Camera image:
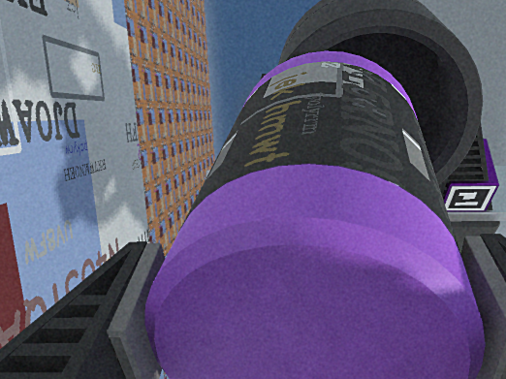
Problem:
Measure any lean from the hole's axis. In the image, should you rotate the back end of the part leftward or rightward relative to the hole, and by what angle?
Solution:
Rightward, 3°

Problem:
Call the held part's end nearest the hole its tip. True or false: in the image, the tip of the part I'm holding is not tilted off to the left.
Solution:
True

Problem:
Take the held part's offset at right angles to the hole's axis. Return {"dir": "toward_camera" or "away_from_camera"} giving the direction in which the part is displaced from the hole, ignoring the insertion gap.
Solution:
{"dir": "toward_camera"}

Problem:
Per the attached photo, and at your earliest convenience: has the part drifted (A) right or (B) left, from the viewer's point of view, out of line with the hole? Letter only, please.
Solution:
B

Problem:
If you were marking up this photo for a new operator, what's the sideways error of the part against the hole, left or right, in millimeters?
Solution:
Left, 12 mm
